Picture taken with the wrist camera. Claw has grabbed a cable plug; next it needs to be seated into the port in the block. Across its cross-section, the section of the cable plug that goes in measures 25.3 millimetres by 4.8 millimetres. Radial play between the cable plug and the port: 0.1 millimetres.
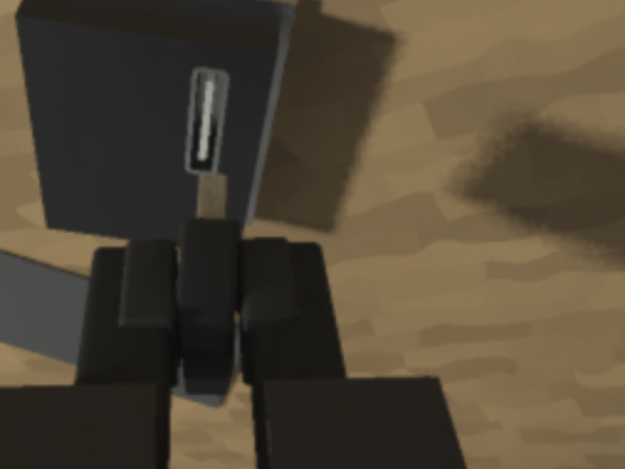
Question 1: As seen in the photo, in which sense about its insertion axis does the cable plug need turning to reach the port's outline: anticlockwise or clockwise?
clockwise
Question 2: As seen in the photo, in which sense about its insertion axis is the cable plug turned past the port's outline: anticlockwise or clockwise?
anticlockwise
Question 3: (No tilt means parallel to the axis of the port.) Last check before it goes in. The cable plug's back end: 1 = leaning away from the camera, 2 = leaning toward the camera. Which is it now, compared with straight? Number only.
1
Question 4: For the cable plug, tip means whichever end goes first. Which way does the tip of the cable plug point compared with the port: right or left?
Left
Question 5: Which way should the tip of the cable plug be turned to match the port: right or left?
Right
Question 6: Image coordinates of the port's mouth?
(205, 125)
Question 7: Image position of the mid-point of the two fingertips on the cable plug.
(208, 273)
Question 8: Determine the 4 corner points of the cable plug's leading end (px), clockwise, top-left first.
(199, 172), (227, 173), (226, 247), (202, 246)
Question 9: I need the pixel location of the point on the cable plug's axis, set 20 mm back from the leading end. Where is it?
(208, 310)
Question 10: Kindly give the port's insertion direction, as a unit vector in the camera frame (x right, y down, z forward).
[0.11, -0.82, 0.56]
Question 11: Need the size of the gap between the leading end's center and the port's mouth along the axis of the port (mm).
20.4
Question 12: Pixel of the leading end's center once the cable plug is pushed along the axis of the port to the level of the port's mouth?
(224, 137)
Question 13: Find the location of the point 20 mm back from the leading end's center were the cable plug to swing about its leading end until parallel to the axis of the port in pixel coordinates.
(201, 300)
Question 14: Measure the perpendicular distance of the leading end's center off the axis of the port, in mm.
4.8
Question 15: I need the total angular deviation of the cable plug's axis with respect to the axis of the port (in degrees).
10
